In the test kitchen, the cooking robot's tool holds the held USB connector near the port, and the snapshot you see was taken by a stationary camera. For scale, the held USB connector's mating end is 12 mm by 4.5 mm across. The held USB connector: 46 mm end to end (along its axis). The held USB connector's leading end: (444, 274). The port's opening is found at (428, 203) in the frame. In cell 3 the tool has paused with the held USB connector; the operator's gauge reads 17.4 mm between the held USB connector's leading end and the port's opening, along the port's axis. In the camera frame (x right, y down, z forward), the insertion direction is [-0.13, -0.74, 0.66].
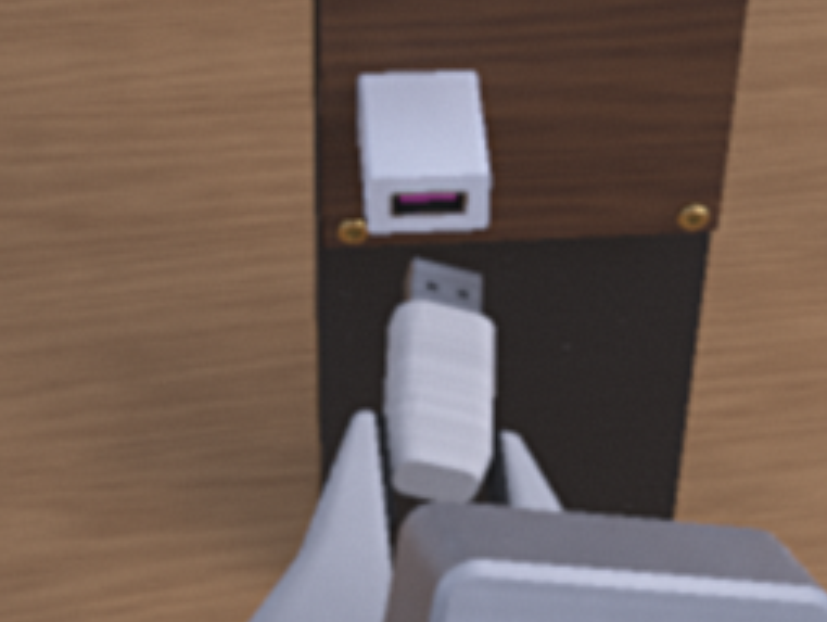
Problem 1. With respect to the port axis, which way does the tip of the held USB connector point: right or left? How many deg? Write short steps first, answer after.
Tip at (444, 274)
30 mm back along its center line: (438, 407)
If it were straight, that would be at (459, 410)
The difference has a component of 20.7 px left
At about 6.26 px/mm, that's 20.7 / 6.26 = 3.3 mm
Its rear end leans asin(3.3 / 30) = 6° that way, so its tip points right
=> 6° right
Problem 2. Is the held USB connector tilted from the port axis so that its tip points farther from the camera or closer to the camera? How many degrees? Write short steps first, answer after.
If it were straight, the held USB connector would be seen about 47° from end-on
It's seen about 45° from end-on
Its rear end leans 47 - 45 = 2° closer to the camera, so its tip points farther from the camera
=> 2° farther
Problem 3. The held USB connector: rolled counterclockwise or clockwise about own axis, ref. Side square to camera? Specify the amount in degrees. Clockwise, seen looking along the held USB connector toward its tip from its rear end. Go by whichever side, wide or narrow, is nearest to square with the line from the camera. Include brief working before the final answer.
Across its tip, its midline runs from (409, 266) to (478, 283)
Square to the camera, that would run from (408, 273) to (480, 276)
So it's rolled about 16° clockwise
=> 16° clockwise
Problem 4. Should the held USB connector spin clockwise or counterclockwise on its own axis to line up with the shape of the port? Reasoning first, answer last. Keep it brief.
Across its tip, its midline runs from (409, 266) to (478, 283)
Matched to the port, that would run from (408, 273) to (480, 276)
So it's rolled about 17° clockwise
=> Counterclockwise
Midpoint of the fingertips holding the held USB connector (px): (434, 430)
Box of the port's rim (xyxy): [392, 192, 464, 214]
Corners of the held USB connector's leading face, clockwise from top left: (413, 257), (482, 274), (474, 292), (405, 275)
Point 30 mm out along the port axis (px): (443, 332)
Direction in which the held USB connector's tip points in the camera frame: [-0.02, -0.72, 0.69]
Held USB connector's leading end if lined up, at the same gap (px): (436, 277)
